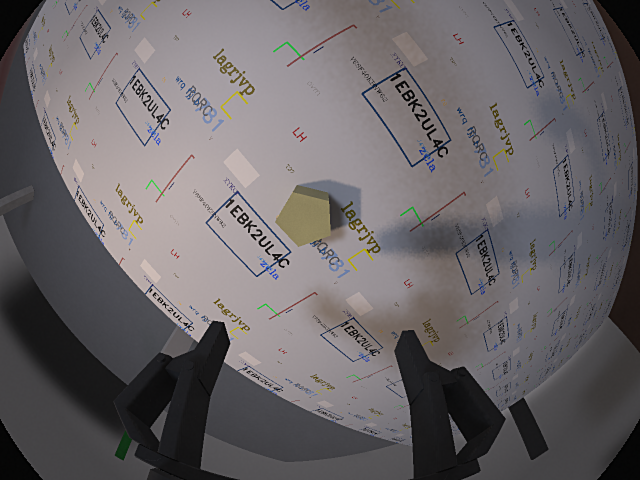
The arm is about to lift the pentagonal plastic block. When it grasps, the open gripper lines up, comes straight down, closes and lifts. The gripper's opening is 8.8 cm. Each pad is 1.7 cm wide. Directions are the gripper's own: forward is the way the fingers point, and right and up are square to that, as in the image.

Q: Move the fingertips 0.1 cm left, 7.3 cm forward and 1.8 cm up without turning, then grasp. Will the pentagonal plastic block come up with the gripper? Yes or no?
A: No

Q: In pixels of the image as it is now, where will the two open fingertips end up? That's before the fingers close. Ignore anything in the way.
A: [256, 243] and [376, 248]
